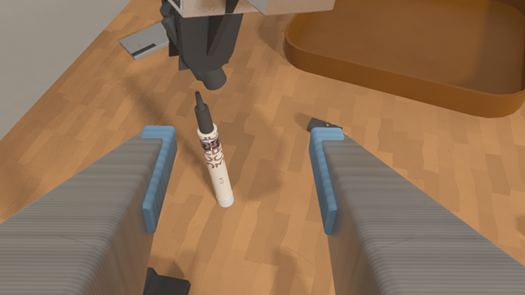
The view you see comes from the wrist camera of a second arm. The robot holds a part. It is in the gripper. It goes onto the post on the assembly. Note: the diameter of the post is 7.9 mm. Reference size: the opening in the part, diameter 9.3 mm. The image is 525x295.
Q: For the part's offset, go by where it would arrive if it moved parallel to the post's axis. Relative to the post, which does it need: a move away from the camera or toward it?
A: toward
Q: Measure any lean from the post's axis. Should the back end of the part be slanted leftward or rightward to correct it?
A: It should be slanted rightward.
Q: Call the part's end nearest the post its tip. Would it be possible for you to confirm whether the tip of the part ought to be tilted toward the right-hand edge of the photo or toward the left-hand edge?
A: It ought to be tilted toward the left-hand edge.
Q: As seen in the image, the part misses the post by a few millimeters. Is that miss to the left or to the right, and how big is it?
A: To the right, 10.1 mm
